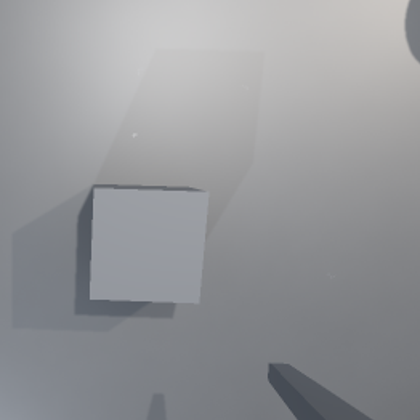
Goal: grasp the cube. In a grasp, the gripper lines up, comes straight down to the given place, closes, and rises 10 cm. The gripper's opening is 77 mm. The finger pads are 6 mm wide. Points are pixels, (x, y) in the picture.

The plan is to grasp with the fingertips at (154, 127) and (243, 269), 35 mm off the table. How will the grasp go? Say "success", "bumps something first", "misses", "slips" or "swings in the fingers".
slips
